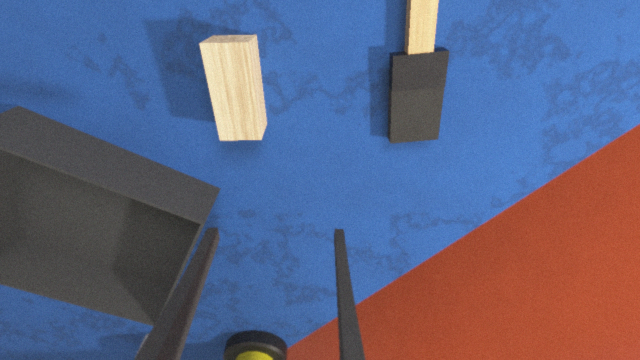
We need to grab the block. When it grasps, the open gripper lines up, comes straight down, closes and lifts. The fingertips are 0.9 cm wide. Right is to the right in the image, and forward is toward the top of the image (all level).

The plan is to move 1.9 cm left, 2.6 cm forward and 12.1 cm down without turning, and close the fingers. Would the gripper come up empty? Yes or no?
Yes

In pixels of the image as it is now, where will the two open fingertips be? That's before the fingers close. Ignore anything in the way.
[229, 105] and [304, 106]
